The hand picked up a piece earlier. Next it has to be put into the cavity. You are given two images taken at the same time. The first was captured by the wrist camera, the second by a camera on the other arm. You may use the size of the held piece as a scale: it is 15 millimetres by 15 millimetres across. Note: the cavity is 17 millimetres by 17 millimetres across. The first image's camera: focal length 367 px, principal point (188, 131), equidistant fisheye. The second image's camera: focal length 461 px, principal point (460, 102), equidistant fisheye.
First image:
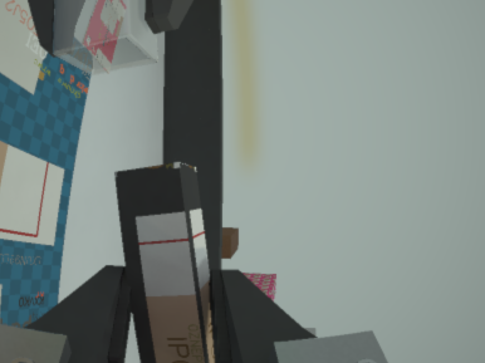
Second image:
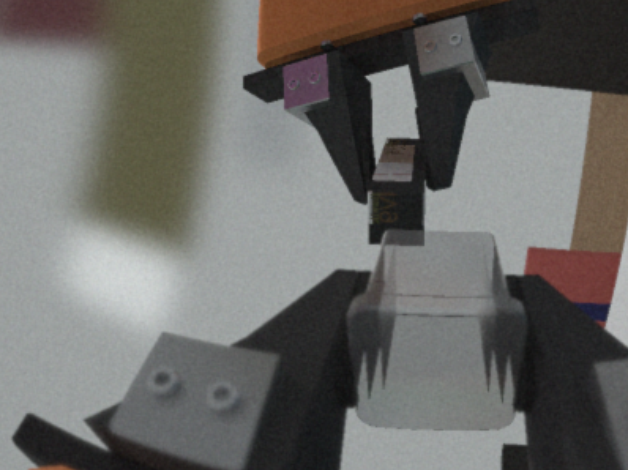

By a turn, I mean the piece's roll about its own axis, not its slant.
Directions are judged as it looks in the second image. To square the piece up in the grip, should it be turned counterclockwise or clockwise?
Counterclockwise

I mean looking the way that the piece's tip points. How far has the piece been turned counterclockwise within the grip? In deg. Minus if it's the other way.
17
